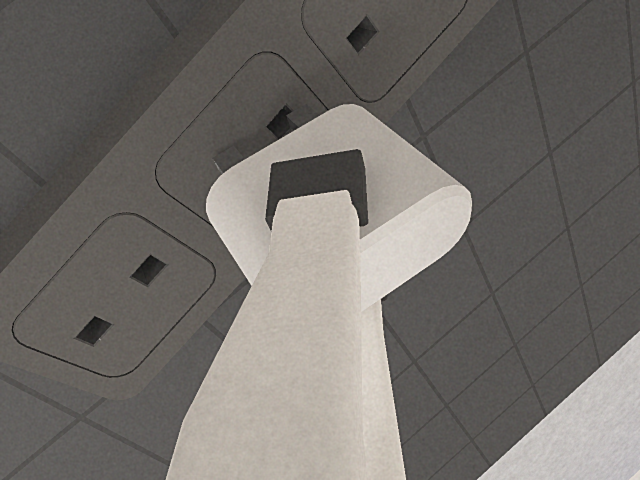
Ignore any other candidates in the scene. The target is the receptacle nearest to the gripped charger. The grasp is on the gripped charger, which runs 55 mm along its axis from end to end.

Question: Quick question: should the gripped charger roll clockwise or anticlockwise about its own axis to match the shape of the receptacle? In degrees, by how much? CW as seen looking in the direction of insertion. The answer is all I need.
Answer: Anticlockwise, 19.2 deg
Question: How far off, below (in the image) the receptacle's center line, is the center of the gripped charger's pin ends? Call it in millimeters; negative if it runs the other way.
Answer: -5
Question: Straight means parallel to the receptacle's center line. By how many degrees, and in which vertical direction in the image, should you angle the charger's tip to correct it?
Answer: 12.0° down
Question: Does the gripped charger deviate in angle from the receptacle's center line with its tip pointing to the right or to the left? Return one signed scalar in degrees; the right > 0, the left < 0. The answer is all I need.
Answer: -4.9
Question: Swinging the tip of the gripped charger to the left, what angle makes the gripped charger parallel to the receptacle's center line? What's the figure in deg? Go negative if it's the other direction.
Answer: -4.9
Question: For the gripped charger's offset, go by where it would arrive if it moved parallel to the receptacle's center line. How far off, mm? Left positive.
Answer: -2 mm
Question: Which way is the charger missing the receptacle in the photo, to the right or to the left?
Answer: It's missing it to the right.
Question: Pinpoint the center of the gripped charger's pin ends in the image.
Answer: [261, 135]
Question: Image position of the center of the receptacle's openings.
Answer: [255, 153]
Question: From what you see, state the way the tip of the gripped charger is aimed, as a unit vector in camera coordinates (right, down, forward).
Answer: [-0.52, -0.59, 0.61]
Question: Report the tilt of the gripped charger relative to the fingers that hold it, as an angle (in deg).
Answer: 32.3 deg
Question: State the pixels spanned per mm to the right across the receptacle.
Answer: 3.7
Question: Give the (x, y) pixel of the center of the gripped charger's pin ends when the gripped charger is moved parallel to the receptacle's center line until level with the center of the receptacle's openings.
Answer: [261, 134]
